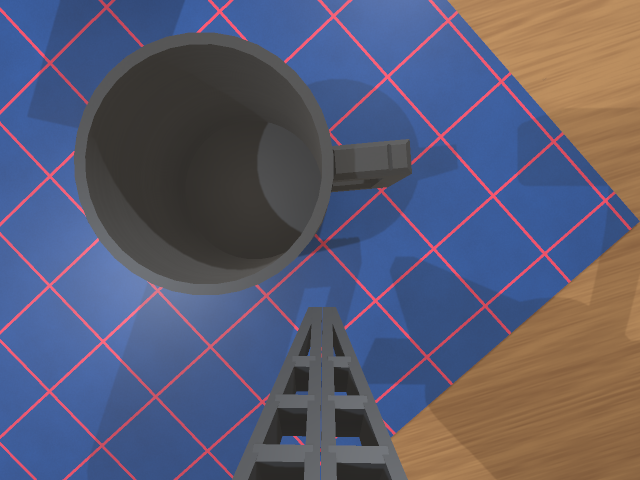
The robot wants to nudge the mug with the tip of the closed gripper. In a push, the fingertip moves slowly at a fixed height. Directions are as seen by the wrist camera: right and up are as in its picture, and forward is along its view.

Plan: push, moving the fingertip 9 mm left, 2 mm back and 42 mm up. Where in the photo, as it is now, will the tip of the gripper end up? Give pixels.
[293, 187]

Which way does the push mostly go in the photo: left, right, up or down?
up

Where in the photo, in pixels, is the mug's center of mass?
[253, 183]

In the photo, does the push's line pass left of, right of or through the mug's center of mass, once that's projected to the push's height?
Right of it

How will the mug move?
It slides, and turns counterclockwise by about 15° (seen from above).
